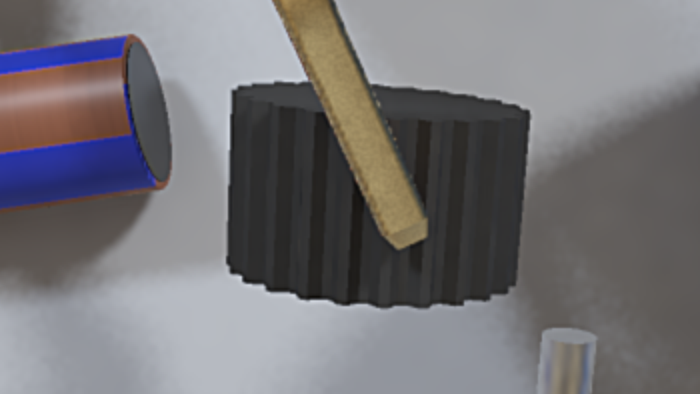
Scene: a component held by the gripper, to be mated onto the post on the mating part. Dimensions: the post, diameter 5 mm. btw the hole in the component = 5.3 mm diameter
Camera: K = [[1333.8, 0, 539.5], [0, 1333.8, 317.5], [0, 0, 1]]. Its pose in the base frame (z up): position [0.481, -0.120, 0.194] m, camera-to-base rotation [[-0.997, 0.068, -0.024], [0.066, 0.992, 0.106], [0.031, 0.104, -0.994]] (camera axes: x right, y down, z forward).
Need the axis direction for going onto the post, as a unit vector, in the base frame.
[0.15, 0.98, -0.16]
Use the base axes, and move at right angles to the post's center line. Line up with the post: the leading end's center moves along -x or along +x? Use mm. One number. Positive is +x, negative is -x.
-18.8
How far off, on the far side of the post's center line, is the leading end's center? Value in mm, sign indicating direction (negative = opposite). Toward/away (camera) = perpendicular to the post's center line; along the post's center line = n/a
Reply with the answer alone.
12.9
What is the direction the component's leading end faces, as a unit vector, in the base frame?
[0.15, 0.98, -0.16]
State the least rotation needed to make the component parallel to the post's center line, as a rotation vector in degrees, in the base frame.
[0, 0, 0]
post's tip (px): [569, 335]
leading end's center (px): [373, 270]
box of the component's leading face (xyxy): [239, 240, 505, 305]
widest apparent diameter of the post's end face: 55 px
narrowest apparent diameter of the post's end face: 15 px
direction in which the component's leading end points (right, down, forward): [-0.09, 0.96, 0.26]
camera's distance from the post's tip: 12.2 cm
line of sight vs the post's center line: 74°
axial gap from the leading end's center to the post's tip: 1.5 mm
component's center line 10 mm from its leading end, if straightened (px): [379, 170]
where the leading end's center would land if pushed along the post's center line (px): [372, 285]
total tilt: 0°
